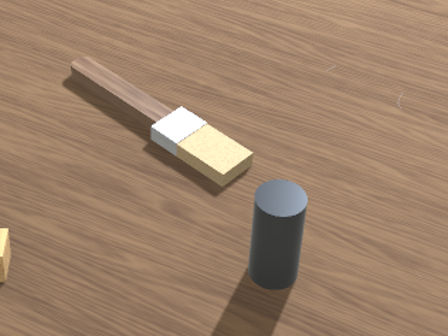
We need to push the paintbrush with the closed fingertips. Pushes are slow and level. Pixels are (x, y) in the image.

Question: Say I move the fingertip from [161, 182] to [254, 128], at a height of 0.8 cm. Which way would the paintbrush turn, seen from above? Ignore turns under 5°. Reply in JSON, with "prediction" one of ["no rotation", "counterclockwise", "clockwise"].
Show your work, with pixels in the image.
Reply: In the image, it goes mostly right.
The center of mass is at [162, 120].
The push's line passes below the center of mass.
Pushing right, below the center of mass, turns it counterclockwise.
Answer: {"prediction": "counterclockwise"}
